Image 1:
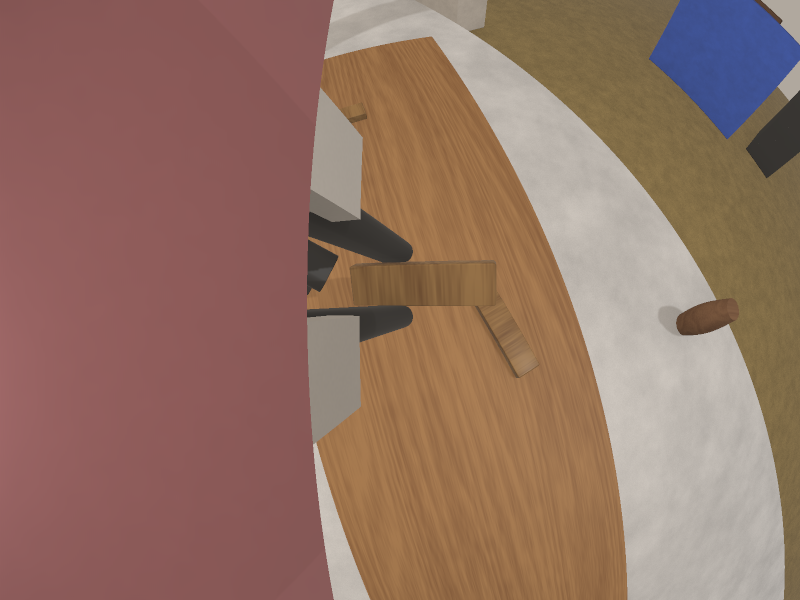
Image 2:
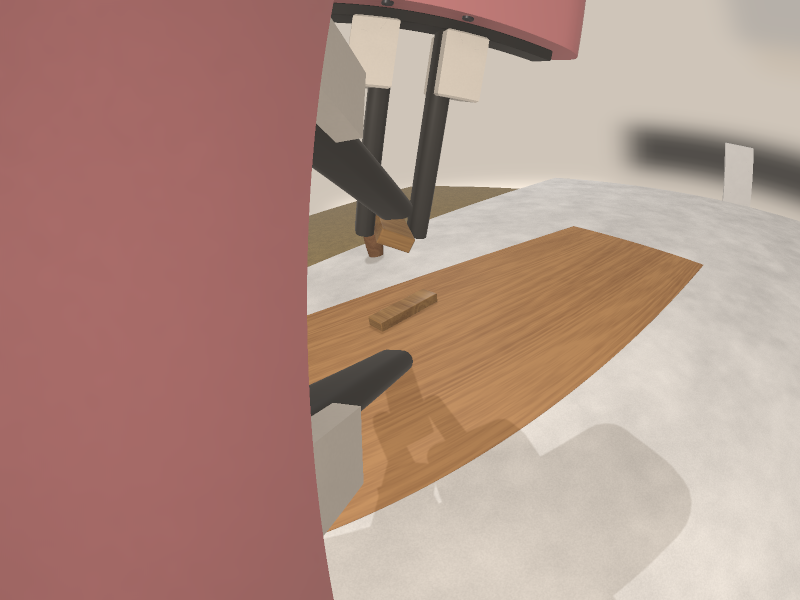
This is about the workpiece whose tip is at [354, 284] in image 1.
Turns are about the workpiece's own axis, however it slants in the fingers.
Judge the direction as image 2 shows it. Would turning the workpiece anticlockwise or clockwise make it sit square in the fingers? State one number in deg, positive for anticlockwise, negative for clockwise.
17
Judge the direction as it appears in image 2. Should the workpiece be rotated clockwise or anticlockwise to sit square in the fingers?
Anticlockwise
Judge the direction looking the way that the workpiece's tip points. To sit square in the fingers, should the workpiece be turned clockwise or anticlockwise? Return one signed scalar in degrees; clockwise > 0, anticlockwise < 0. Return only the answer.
17
